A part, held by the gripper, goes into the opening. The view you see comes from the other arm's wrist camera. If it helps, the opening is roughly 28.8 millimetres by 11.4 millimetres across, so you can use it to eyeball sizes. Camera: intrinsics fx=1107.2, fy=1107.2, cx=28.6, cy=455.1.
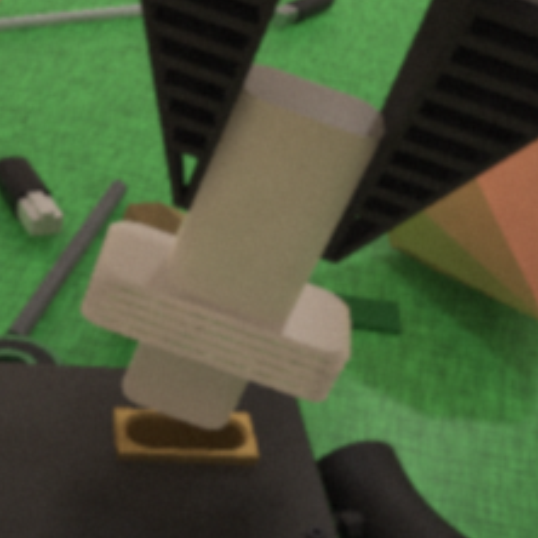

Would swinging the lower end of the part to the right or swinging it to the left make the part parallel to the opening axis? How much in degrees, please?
Right, 11.6°
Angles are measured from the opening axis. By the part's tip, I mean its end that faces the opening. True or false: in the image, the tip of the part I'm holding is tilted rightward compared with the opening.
False
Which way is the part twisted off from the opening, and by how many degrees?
Clockwise, 12.9°
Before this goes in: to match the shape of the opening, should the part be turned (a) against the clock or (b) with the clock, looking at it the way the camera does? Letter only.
a
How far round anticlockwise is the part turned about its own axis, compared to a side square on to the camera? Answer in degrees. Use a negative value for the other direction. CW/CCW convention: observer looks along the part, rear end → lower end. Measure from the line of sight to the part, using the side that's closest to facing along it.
+7.7
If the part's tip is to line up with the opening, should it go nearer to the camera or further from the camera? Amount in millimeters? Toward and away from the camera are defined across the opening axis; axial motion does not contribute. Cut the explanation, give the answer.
Nearer, 3.5 mm
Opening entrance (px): (185,431)
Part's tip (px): (173,405)
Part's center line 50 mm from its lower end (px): (254,229)
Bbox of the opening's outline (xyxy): [126, 414, 244, 447]
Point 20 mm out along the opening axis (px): (198,364)
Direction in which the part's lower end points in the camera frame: [-0.26, 0.72, 0.65]
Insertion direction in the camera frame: [-0.06, 0.75, 0.66]
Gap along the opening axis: 4.4 mm
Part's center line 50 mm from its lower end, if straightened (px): (207,220)
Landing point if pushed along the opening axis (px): (170,419)
